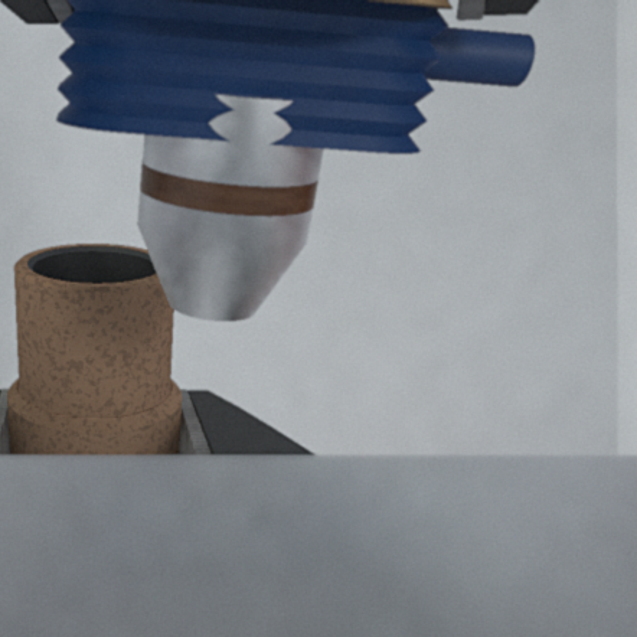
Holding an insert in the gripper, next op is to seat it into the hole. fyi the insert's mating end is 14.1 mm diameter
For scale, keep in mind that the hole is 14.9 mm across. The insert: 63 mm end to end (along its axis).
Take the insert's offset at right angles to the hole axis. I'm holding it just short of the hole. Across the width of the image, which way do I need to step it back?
To the left.
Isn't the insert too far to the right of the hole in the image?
Yes
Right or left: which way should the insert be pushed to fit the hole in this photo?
It should be pushed to the left.
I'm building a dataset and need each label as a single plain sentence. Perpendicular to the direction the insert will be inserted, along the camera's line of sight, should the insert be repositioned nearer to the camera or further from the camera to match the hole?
It should be repositioned further from the camera.
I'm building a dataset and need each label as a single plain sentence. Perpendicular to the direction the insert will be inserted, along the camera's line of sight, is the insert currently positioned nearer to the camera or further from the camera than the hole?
It is positioned nearer to the camera.
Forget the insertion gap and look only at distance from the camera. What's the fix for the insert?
Move it away from the camera.
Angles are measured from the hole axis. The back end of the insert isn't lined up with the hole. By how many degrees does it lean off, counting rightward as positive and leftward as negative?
+3.3°
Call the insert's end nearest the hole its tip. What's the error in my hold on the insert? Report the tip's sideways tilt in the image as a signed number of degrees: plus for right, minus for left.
-3.3°
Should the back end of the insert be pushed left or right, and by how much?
Left, 3.3°
